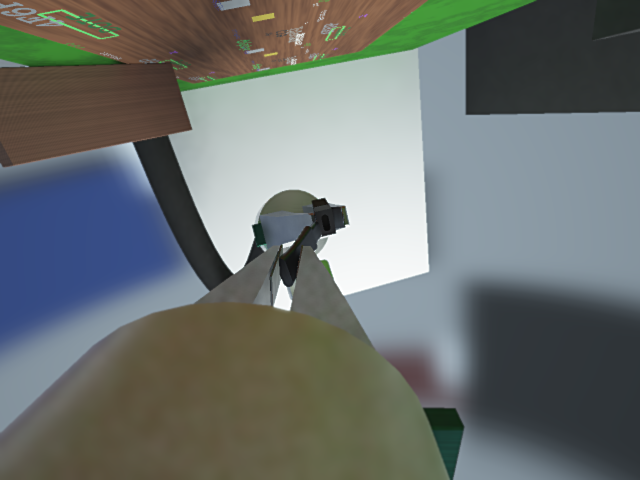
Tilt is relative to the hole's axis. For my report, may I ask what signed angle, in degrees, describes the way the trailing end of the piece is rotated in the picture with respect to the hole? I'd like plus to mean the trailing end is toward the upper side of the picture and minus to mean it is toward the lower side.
-8°

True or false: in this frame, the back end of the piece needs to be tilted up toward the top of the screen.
True

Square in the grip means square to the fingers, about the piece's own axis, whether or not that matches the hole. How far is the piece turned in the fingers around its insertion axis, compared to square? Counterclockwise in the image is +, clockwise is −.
18°

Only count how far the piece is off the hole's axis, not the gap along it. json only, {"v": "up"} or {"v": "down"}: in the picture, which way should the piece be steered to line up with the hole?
{"v": "up"}

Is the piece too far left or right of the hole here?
left

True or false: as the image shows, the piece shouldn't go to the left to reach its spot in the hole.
True

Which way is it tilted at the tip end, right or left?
right
